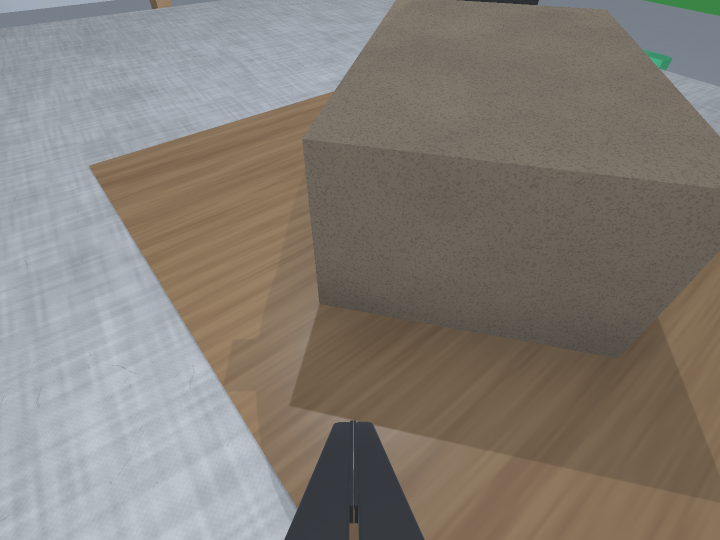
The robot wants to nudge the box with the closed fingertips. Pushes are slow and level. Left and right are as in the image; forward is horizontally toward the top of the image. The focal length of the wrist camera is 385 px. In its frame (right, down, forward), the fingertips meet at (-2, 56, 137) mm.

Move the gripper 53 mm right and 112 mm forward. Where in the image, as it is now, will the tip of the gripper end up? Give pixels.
(451, 225)

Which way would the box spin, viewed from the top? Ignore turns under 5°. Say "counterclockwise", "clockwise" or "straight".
straight

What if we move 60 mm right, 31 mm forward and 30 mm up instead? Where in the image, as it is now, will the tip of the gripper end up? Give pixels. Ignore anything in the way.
(522, 305)

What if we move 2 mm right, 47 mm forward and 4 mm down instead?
(358, 326)

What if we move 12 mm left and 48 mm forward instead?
(327, 317)

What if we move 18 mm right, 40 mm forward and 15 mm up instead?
(400, 312)

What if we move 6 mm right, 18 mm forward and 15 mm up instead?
(370, 362)
